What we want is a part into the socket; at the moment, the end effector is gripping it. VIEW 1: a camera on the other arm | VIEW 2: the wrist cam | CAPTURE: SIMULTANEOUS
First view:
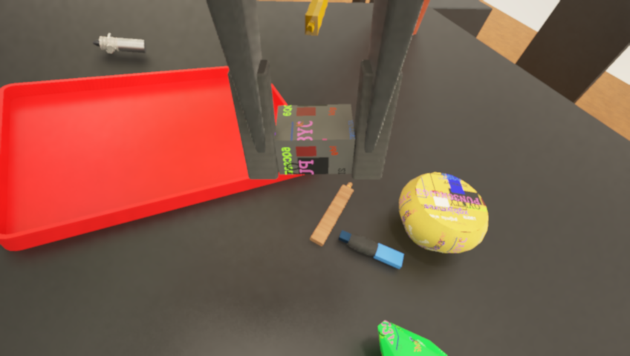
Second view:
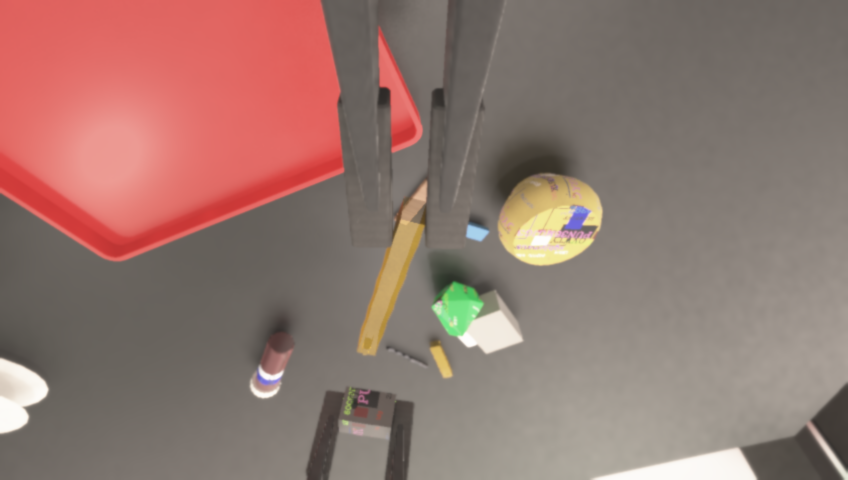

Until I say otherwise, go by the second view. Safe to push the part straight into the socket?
No. Swing the part's rear end 8 degrees left, pivoting on its leading end. Twist it 2 degrees clockwise, as seen from its rear end. Shift the part 4 mm left and 5 mm away from the camera. Then push it straight in.

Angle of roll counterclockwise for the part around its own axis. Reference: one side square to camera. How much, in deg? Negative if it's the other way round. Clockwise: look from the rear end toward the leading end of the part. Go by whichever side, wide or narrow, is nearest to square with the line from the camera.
+8

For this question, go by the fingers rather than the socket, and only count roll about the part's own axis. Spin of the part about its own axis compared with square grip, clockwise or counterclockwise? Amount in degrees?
clockwise, 4 degrees
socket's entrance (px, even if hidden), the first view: x=296, y=124
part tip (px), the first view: x=309, y=30
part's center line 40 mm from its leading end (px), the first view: x=320, y=1
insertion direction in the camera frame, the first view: [0.00, 0.76, -0.65]
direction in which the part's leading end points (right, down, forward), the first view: [-0.14, 0.72, -0.68]
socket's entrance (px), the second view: x=354, y=403
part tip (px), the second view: x=365, y=349
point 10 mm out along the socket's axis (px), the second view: x=354, y=395
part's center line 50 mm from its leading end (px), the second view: x=396, y=261
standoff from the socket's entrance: 64 mm
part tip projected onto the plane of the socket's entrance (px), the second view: x=361, y=413
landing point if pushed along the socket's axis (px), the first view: x=308, y=115

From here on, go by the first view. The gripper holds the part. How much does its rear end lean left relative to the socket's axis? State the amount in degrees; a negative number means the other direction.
-8

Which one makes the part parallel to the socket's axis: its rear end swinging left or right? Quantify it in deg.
left, 8 degrees
